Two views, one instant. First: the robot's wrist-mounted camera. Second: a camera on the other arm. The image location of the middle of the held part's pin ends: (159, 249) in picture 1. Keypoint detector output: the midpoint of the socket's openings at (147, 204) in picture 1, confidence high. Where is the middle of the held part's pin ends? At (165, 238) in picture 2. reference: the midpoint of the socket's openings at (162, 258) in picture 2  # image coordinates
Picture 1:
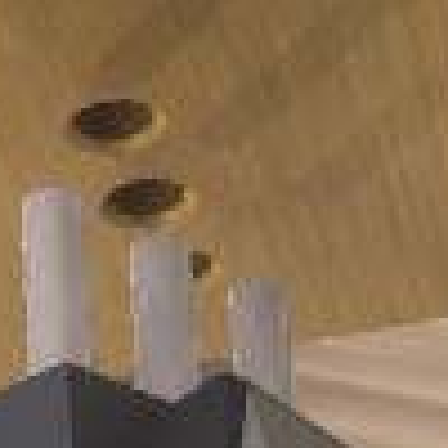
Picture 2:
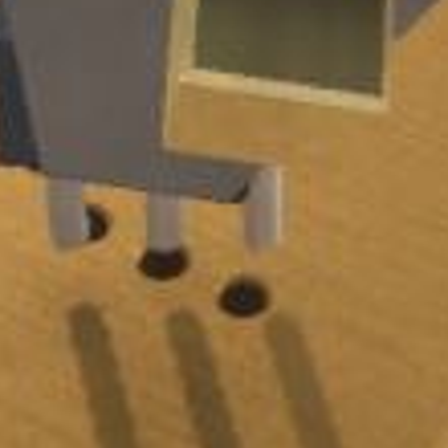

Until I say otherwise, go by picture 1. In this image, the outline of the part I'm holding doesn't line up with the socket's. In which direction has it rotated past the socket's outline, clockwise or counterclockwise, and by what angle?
Counterclockwise, 30.4°.

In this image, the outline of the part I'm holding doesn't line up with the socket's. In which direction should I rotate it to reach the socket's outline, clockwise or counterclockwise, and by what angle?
Clockwise, 30.4°.

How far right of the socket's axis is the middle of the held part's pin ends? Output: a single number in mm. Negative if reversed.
+0.4

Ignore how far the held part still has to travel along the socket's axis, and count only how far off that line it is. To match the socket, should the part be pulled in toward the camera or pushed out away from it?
Pushed out

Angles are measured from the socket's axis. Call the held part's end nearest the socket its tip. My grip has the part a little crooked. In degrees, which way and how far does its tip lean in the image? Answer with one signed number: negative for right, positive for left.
-1.9°

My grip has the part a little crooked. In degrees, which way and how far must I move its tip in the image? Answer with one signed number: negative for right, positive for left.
1.9°

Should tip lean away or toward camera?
away

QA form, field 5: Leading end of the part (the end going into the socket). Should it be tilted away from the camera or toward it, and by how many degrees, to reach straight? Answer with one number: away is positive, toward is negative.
3.3°
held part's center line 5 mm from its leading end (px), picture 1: (165, 336)
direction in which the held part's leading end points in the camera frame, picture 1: [-0.04, -0.93, 0.36]
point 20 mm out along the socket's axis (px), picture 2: (156, 77)
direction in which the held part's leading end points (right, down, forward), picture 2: [0.07, 0.62, 0.78]
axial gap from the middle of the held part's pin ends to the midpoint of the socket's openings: 3.2 mm
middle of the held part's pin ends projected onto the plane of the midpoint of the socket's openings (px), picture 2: (166, 265)
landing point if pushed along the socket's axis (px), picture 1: (153, 196)
